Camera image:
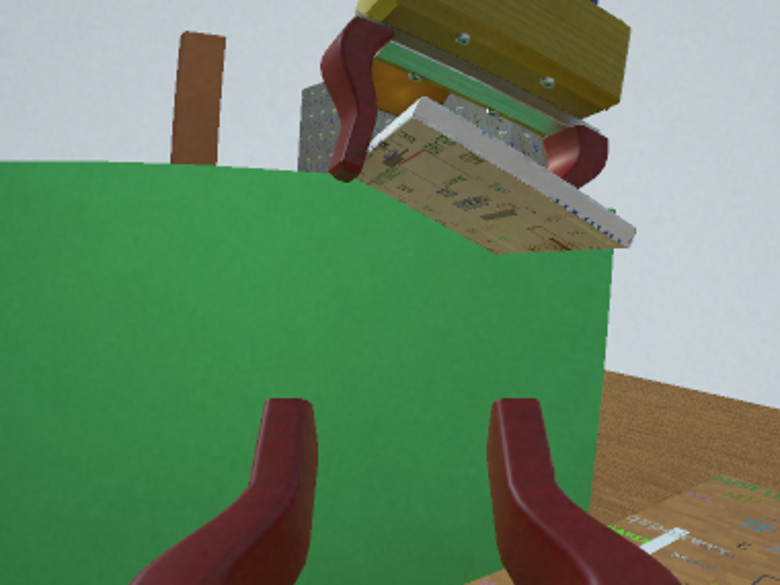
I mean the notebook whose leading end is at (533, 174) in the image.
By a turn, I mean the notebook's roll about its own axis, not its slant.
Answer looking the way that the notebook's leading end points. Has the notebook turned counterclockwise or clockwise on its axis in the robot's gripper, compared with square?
Counterclockwise

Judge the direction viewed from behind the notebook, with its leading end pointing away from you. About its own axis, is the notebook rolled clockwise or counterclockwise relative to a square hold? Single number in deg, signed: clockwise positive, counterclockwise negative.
-9

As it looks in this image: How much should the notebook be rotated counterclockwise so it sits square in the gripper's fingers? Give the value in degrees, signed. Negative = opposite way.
9
